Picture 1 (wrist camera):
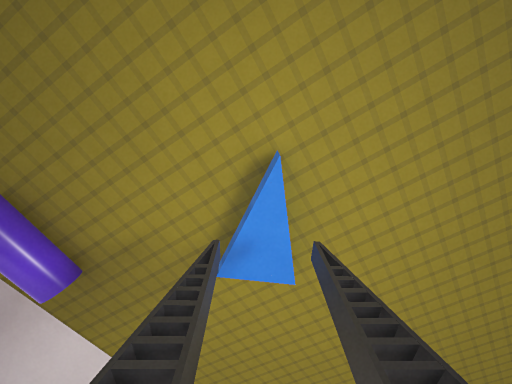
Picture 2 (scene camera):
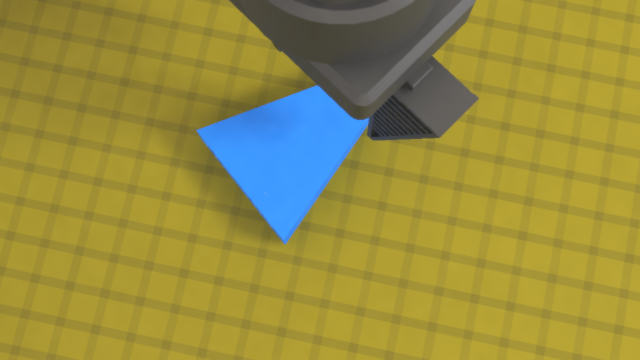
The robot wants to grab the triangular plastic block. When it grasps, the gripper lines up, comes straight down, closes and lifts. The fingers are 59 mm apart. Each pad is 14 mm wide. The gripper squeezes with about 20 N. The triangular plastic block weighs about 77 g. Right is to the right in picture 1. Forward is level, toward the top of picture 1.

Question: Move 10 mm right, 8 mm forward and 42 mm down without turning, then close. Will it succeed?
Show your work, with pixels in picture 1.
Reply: Open fingertips: (239, 208) and (311, 209)
Their height above the table: 15 mm
Way in: clear.
The fingers overlap it by 5 mm from their tips.
Width at the pads: 32 mm
Once gripped, the pads press on it about 15° from head-on.
Weight: about 77 g
Center of mass: (262, 239), 33 mm horizontally from the middle of where it's gripped
The pads can hold that.
Answer: Yes.

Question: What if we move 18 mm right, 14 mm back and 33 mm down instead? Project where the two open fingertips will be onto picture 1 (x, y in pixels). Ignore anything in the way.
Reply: (249, 237) and (322, 238)

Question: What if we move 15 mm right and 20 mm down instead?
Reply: (244, 231) and (325, 233)

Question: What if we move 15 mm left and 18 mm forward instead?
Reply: (193, 224) and (290, 226)

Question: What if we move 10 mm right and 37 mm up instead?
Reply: (230, 299) and (354, 300)

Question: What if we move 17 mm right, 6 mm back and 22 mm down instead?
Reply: (248, 236) and (326, 238)

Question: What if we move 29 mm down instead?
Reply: (225, 225) and (302, 226)

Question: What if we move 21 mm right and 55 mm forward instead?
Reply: (253, 163) and (362, 166)
